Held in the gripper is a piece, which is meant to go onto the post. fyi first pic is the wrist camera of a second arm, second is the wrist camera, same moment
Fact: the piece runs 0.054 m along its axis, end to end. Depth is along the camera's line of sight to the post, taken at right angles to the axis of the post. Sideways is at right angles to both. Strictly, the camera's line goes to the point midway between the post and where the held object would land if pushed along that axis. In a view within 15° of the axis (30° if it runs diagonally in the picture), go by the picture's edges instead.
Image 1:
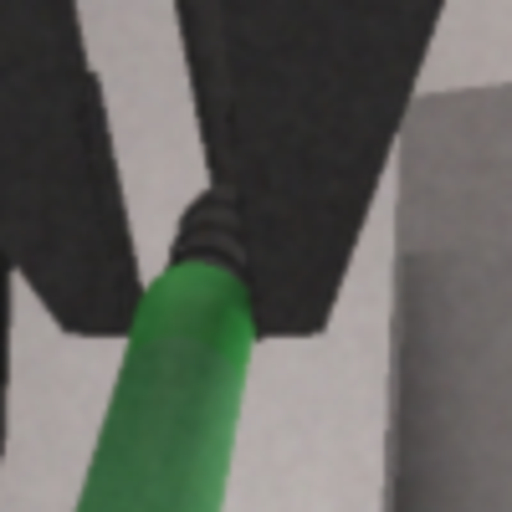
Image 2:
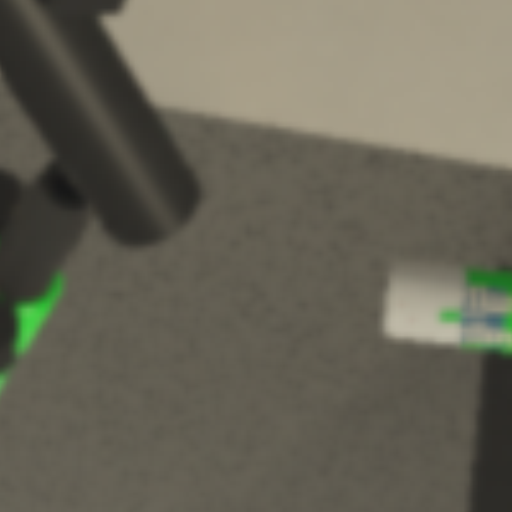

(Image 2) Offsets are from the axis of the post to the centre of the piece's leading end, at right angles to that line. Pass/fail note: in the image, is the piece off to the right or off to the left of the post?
Off to the right
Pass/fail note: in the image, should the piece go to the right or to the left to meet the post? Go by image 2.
To the left
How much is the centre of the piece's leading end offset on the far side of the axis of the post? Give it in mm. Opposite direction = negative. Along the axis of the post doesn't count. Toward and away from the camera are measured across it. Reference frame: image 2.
-0.9
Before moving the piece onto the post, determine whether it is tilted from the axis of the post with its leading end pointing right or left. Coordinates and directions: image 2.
Right
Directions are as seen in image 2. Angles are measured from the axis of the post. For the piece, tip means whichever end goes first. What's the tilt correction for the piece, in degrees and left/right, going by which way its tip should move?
44.8° left
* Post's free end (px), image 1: (223, 214)
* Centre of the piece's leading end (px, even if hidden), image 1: (276, 256)
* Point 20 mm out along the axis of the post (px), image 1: (242, 136)
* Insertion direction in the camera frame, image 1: [0.00, 0.53, -0.85]
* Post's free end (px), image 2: (70, 183)
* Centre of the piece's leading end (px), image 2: (153, 207)
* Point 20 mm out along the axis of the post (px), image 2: (128, 84)
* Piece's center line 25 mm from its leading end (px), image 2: (46, 40)
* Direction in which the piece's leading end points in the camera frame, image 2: [0.41, 0.70, 0.59]
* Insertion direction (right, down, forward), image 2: [-0.33, 0.56, 0.76]
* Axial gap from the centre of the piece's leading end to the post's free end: 5.7 mm
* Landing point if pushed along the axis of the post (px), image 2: (136, 233)
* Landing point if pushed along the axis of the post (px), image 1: (272, 281)
